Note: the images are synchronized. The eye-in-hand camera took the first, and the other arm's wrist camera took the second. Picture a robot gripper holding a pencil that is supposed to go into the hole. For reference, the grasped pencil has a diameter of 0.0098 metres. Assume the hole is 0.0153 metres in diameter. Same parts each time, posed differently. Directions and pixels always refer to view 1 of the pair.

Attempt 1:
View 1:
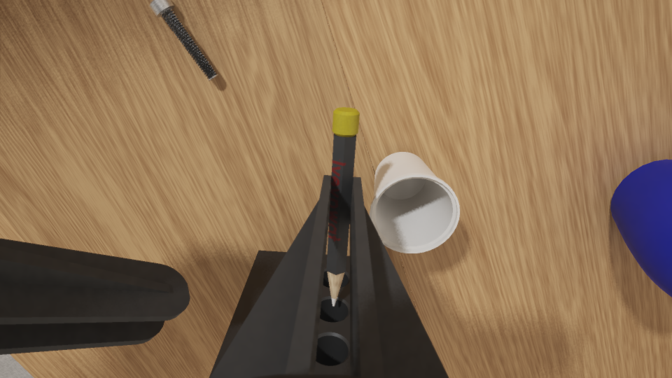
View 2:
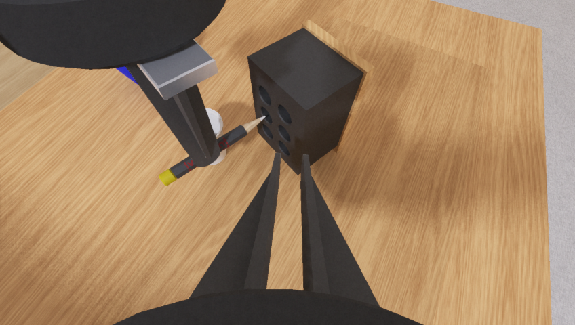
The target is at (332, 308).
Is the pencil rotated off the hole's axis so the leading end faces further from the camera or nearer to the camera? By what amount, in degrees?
nearer, 0.1°
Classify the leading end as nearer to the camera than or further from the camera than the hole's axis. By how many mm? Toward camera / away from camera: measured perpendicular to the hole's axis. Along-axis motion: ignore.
further, 1.7 mm
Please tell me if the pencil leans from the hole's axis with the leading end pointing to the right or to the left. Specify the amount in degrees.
0.0°
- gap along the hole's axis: 0.3 mm

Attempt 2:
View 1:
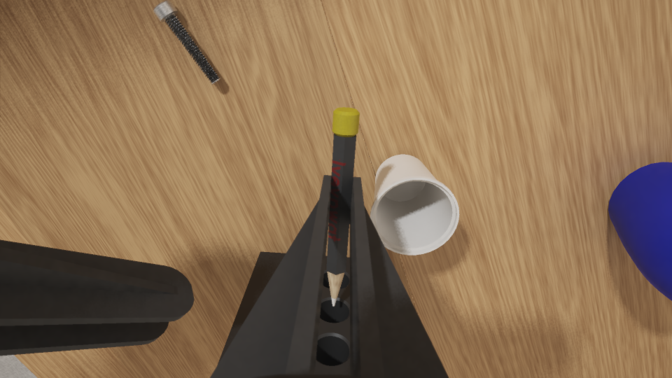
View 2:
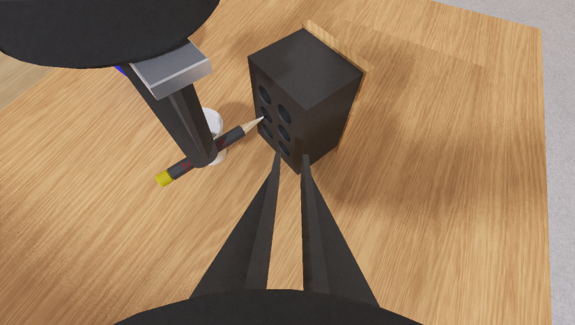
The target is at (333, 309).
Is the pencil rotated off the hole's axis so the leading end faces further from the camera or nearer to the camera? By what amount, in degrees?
0.0°
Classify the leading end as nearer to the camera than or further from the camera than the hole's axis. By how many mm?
0.0 mm
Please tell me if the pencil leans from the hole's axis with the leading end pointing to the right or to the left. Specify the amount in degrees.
0.0°
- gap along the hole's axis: 2.4 mm

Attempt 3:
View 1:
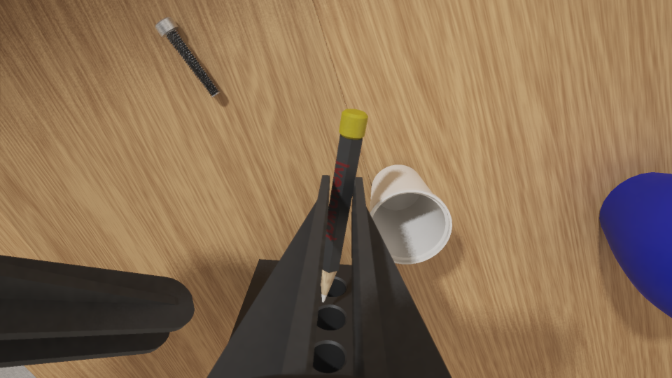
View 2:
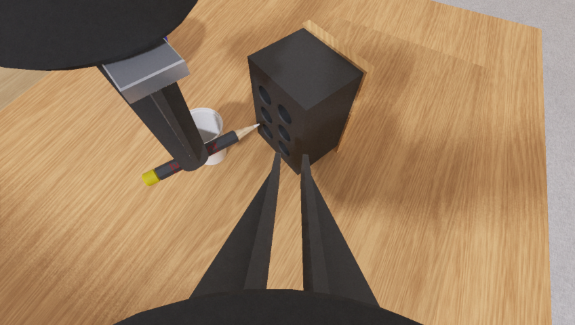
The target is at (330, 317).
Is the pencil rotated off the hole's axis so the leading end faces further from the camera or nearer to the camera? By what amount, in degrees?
further, 2.1°
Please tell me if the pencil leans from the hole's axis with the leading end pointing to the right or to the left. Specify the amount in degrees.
left, 5.1°
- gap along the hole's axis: 9.3 mm

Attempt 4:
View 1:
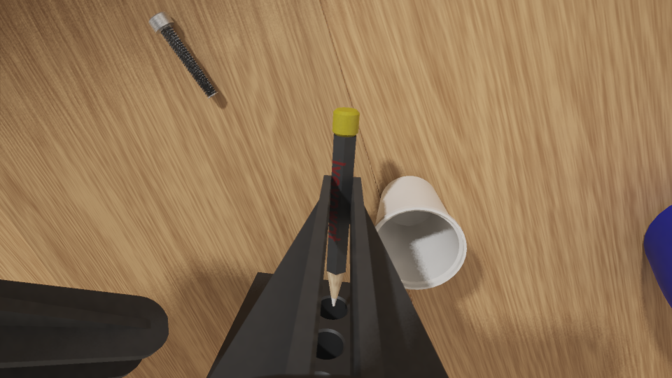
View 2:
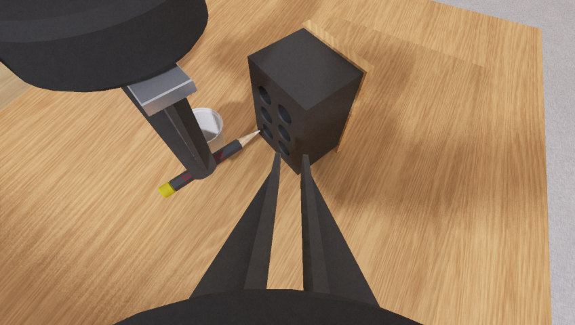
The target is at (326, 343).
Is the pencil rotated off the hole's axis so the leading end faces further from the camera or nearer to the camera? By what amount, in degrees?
0.0°
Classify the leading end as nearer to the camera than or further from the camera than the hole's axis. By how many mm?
further, 16.2 mm
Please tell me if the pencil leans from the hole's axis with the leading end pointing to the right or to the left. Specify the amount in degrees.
0.0°
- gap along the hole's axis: 7.0 mm
